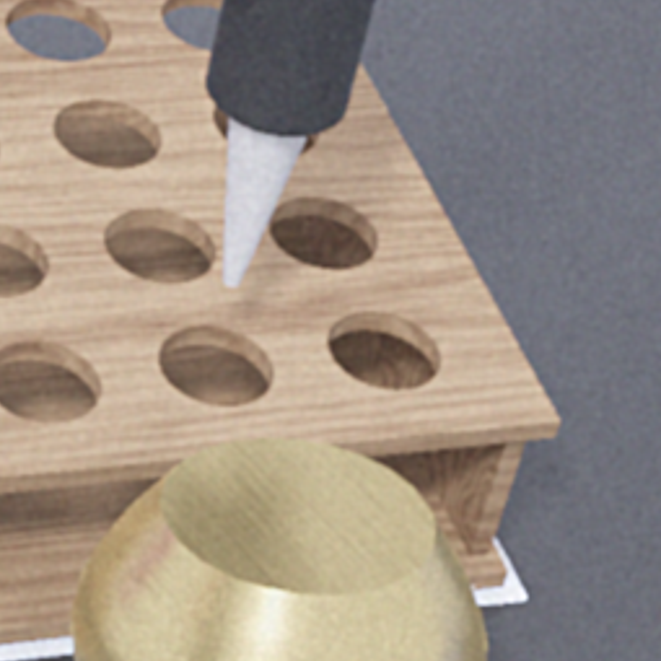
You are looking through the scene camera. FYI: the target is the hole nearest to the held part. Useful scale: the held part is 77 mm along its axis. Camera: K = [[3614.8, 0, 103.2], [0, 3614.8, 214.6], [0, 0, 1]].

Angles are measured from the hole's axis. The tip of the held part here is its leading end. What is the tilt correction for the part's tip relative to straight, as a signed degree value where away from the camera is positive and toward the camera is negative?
+3°
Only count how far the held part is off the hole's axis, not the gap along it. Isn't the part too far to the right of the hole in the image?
No
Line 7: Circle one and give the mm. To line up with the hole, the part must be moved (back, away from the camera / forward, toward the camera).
Back, away from the camera, 1 mm
